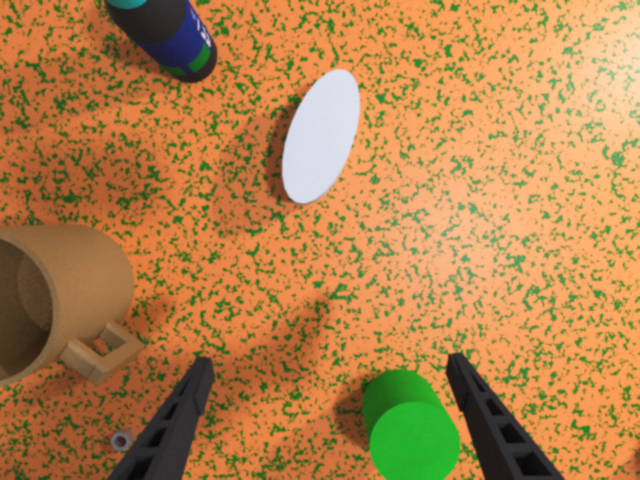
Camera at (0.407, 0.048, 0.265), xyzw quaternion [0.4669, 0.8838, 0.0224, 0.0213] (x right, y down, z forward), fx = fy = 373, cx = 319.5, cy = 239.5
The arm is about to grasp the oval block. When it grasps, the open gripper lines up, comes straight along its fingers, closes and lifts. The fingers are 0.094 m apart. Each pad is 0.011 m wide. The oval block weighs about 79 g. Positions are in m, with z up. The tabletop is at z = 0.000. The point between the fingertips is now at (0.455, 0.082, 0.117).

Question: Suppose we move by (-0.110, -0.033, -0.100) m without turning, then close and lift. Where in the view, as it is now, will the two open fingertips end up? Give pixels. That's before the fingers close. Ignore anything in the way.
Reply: (309, 141) and (453, 137)

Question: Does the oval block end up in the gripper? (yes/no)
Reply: no

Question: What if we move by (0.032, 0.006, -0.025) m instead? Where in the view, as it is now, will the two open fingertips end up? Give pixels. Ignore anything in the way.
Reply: (203, 405) and (401, 403)

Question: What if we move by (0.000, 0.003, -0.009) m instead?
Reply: (226, 362) and (446, 359)

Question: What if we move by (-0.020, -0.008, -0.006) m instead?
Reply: (226, 310) and (453, 306)

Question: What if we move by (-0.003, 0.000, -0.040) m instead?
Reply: (239, 330) and (424, 327)

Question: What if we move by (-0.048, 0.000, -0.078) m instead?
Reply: (295, 251) and (451, 247)

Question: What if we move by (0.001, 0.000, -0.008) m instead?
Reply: (217, 361) and (438, 357)

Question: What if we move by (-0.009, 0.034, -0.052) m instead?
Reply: (302, 349) and (476, 346)

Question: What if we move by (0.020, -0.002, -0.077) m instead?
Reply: (229, 340) and (383, 338)
